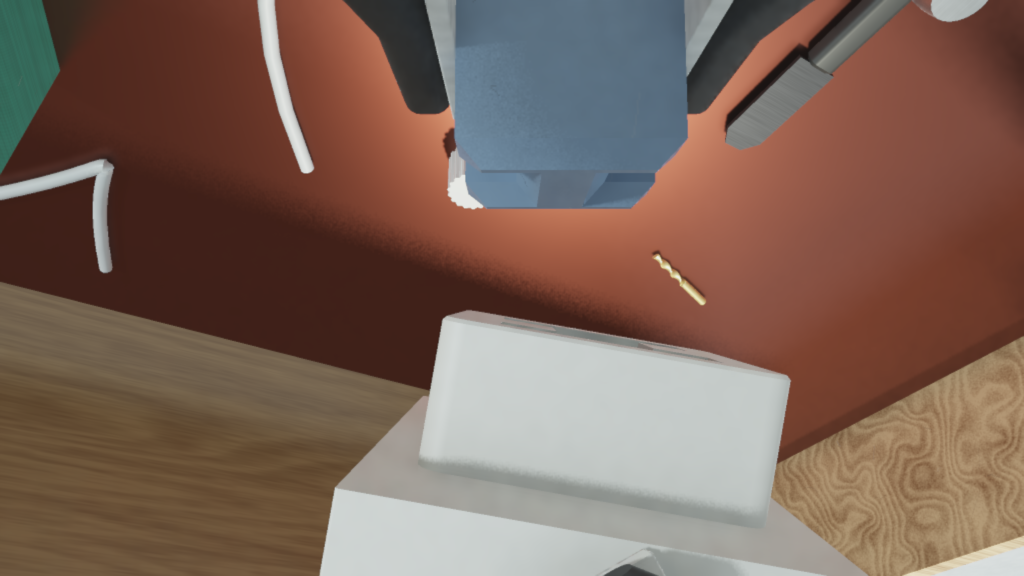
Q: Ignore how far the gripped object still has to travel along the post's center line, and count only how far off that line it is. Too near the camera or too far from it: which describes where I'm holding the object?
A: Too far from it.
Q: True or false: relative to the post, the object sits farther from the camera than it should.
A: True
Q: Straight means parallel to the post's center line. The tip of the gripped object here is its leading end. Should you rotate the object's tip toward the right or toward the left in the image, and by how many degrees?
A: Toward the left, 10°
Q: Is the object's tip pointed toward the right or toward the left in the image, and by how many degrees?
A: Toward the right, 10°
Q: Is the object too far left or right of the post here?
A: right
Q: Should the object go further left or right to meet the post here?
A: left
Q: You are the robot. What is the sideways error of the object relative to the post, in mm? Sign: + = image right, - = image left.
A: +3 mm
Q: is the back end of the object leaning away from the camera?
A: yes
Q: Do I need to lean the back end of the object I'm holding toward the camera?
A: Yes.
